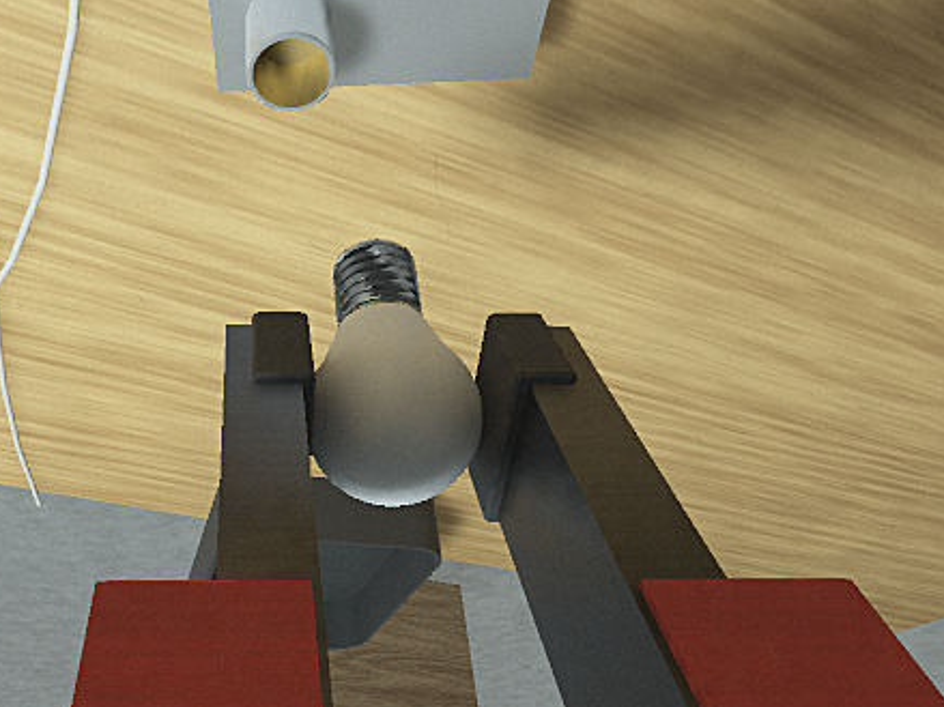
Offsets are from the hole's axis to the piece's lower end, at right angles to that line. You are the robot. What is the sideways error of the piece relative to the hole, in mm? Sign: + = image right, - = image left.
+12 mm
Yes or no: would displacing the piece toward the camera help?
Yes
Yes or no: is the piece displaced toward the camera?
No
